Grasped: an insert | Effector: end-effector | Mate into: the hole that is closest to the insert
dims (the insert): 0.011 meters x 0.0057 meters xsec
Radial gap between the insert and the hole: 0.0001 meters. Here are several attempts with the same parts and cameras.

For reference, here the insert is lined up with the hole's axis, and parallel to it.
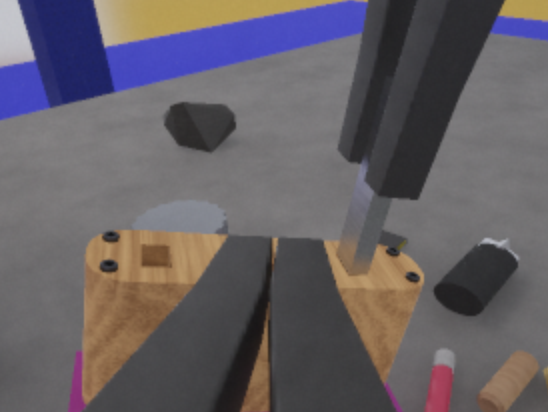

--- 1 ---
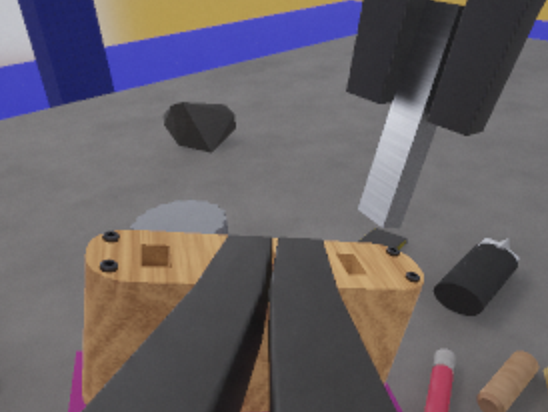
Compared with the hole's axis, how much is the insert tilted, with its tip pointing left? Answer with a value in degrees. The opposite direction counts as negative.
1.3

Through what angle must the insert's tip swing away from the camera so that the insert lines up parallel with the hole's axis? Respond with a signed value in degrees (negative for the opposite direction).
5.2

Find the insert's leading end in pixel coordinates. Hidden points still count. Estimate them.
(378, 218)
